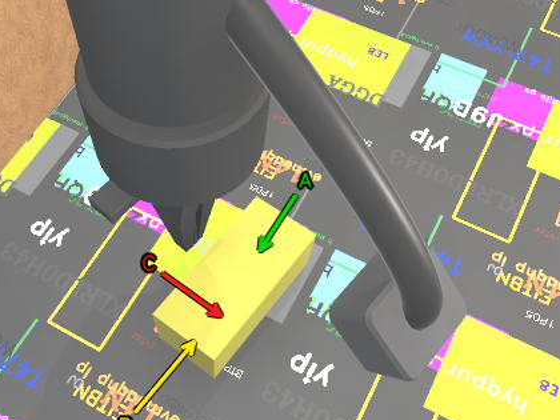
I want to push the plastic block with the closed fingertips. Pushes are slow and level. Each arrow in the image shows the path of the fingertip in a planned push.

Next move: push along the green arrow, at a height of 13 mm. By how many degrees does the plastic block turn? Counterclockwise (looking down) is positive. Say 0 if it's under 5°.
0
